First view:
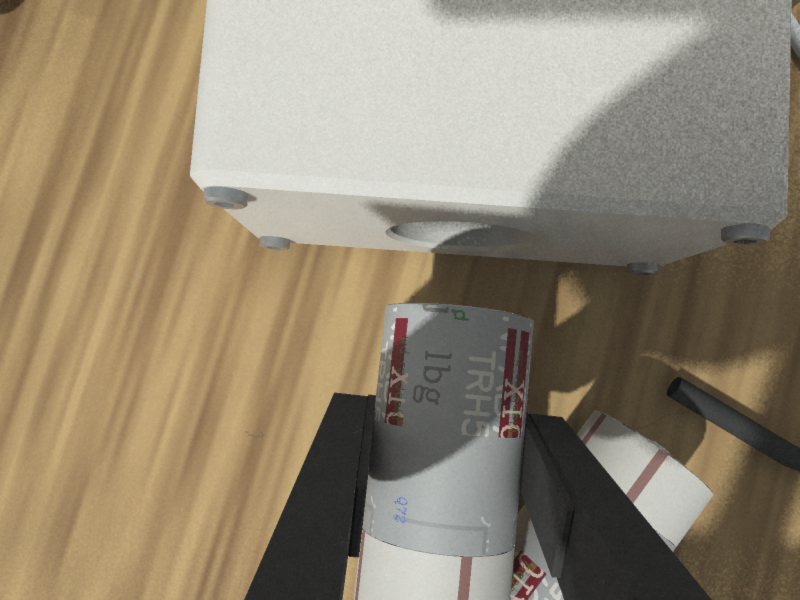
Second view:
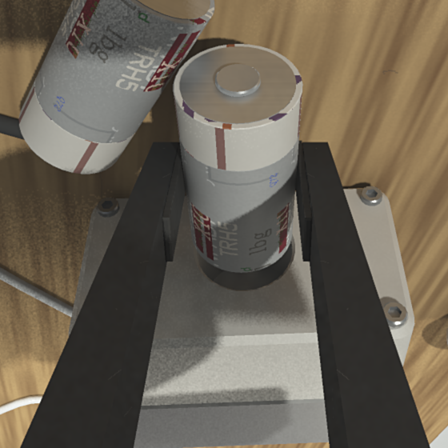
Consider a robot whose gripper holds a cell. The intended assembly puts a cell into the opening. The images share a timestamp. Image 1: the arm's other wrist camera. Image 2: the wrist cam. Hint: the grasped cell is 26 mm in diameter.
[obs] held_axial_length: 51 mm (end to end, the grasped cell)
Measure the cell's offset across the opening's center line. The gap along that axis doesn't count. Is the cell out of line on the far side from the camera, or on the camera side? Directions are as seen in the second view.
On the camera side, 4.9 mm.
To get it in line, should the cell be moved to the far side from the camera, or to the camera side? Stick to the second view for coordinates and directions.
To the far side from the camera, 4.9 mm.
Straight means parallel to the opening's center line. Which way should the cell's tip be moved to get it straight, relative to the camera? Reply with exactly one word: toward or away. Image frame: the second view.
toward
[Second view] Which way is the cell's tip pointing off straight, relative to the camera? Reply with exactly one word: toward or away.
away
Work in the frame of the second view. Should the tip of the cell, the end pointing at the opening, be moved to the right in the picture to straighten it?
Yes
